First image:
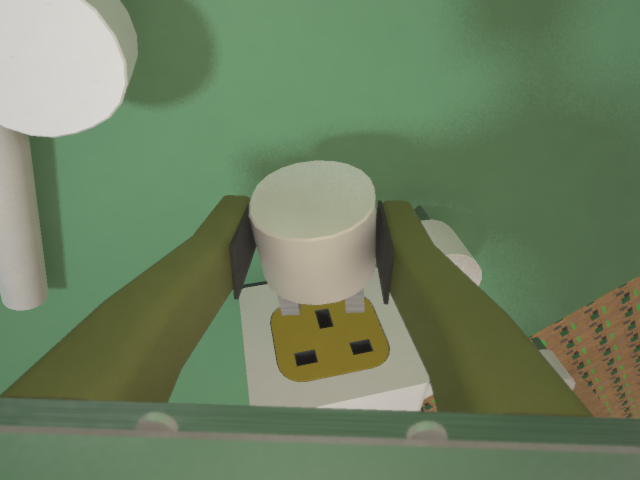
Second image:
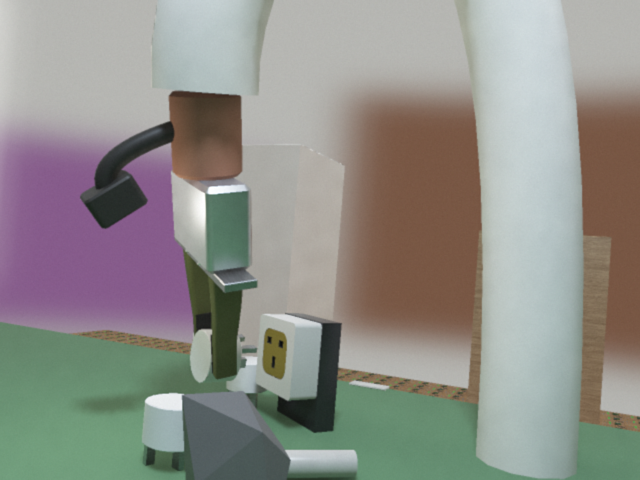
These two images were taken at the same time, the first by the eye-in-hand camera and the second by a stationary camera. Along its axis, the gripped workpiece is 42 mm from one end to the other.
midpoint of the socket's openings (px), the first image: [328, 332]
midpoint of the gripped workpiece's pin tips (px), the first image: [323, 289]
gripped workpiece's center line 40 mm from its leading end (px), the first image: [312, 199]
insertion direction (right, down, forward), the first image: [-0.01, 0.77, 0.64]
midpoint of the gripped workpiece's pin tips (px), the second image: [247, 354]
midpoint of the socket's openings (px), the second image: [274, 353]
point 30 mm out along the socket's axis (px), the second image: [241, 353]
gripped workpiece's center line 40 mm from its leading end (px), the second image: [202, 356]
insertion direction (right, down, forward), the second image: [0.86, 0.09, 0.51]
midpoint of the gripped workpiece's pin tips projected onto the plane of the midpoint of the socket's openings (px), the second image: [275, 353]
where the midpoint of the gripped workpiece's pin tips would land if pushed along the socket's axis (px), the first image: [323, 333]
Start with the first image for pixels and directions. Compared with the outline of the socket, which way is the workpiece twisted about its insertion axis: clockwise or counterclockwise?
It's twisted clockwise.
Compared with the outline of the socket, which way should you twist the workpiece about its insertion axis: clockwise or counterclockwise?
Twist it counterclockwise.
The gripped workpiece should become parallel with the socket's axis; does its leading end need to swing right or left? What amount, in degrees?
left, 5°
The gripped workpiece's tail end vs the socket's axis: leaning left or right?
left
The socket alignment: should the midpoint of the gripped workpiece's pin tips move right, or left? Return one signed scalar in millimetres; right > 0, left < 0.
1.8
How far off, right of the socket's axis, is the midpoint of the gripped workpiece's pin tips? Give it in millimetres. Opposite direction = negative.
-1.8
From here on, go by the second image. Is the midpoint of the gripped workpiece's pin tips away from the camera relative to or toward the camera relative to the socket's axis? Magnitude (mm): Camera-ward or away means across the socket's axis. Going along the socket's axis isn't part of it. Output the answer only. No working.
toward, 1.9 mm
